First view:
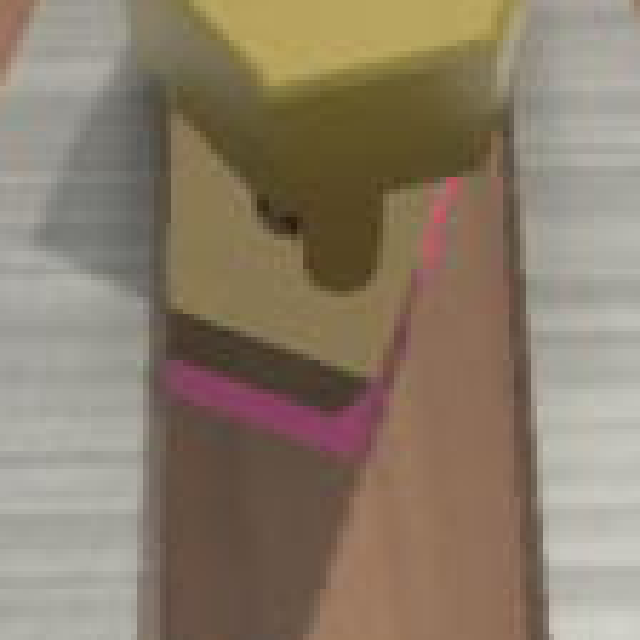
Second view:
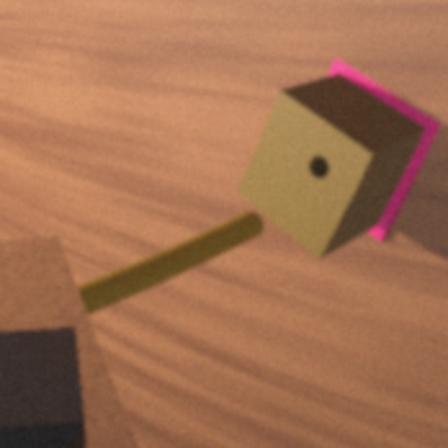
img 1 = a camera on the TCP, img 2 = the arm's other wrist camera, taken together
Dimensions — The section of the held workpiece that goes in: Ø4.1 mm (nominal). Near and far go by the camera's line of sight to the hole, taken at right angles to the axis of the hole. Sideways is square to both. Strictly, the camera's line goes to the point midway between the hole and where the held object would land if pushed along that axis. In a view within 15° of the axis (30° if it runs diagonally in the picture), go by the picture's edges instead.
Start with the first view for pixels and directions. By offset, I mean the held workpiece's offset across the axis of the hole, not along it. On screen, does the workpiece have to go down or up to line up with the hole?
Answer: Up
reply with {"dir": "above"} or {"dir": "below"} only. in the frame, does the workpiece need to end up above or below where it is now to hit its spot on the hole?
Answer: {"dir": "above"}
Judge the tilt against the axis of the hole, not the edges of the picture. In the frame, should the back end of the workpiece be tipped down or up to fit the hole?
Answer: down
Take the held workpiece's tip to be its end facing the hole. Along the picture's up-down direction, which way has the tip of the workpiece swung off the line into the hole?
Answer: Downward
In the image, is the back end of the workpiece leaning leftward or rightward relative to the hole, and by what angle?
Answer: Leftward, 7.2°
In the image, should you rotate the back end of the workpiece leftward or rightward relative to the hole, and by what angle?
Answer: Rightward, 7.2°
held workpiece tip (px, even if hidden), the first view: [341, 257]
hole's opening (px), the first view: [291, 201]
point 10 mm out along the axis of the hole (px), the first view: [311, 173]
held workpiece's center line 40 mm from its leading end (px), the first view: [339, 48]
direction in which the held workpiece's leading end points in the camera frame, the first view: [0.00, 0.34, 0.94]
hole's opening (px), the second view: [318, 167]
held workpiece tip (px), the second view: [256, 221]
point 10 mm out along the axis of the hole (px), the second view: [284, 181]
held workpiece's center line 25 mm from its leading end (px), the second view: [117, 286]
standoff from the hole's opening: 25.6 mm
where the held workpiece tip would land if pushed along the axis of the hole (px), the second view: [351, 178]
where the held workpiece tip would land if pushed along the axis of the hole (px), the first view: [287, 321]
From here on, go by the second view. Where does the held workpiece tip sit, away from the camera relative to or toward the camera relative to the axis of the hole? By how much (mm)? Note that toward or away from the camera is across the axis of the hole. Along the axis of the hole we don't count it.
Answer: toward, 5.6 mm
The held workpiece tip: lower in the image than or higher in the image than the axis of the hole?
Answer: lower
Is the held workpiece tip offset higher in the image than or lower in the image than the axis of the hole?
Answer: lower
